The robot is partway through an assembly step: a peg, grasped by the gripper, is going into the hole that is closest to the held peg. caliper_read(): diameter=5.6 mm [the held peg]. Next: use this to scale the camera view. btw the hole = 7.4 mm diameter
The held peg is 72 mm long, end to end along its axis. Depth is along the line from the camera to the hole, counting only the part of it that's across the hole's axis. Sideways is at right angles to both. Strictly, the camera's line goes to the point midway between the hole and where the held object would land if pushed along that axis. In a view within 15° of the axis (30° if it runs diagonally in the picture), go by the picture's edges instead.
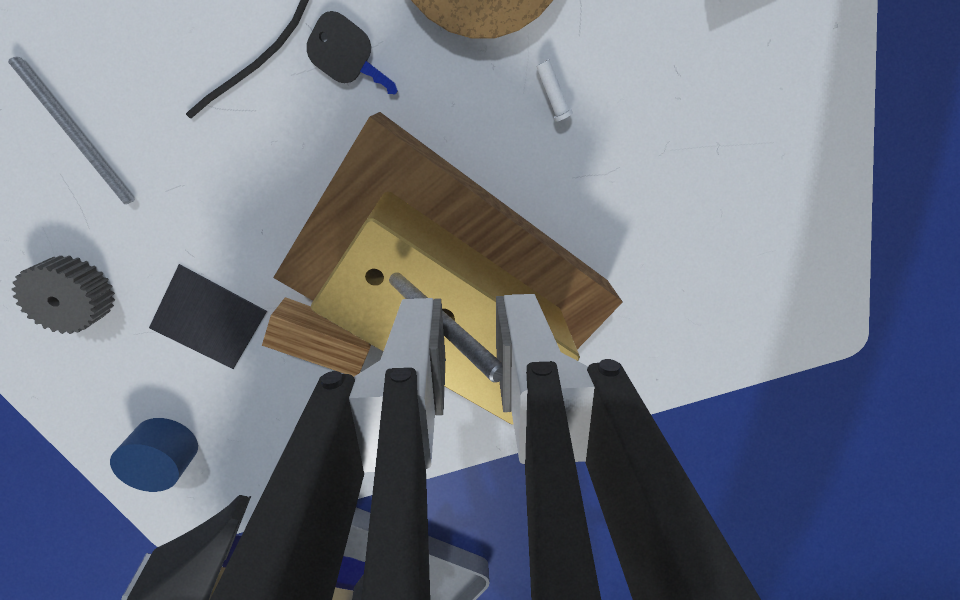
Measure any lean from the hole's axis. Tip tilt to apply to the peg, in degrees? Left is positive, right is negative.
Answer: -27°
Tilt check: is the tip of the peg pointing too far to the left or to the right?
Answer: left
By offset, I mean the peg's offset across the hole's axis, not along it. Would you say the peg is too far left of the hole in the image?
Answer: No
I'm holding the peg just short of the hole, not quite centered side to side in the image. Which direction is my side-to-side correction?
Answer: Leftward.
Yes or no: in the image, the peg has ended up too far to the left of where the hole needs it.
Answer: No
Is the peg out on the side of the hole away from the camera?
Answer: No
